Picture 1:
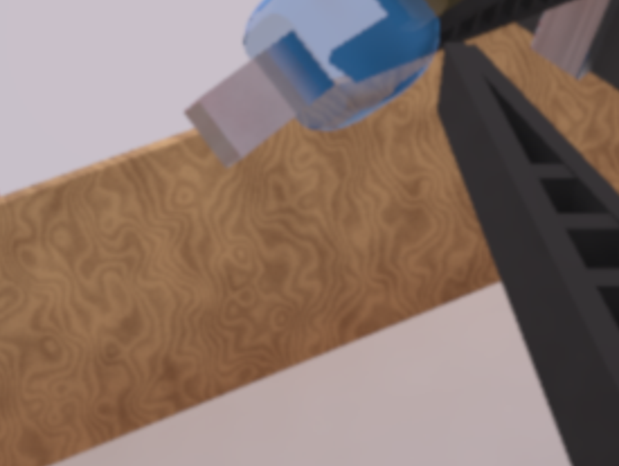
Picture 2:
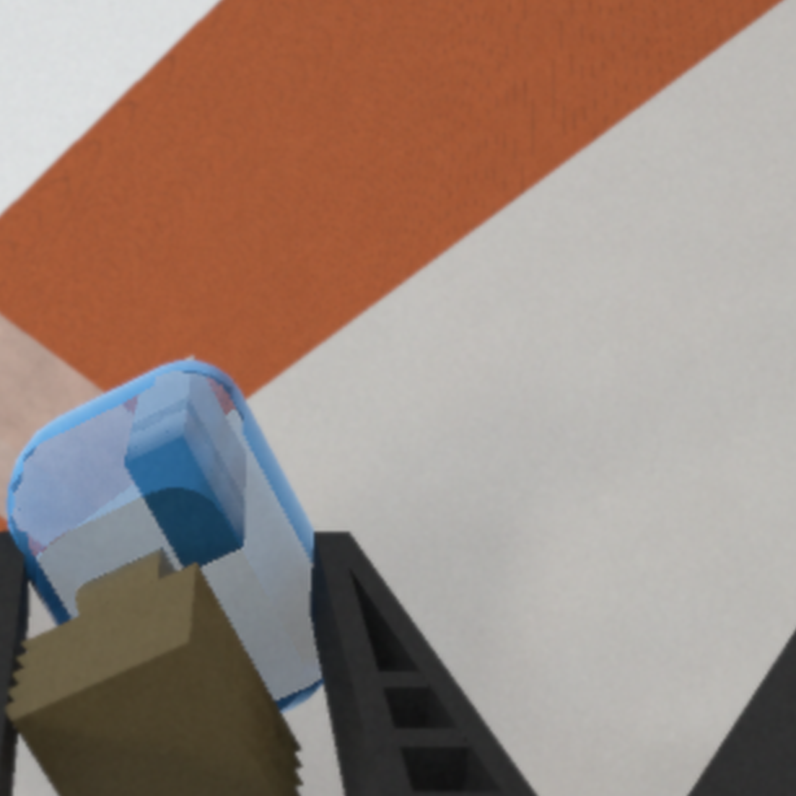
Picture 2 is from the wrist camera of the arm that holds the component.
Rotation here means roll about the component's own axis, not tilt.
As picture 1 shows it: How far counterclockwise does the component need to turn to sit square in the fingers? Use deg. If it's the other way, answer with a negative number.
29
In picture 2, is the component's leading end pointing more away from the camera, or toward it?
Away
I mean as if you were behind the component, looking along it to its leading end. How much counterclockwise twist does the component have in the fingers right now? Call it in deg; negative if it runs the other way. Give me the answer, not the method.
29
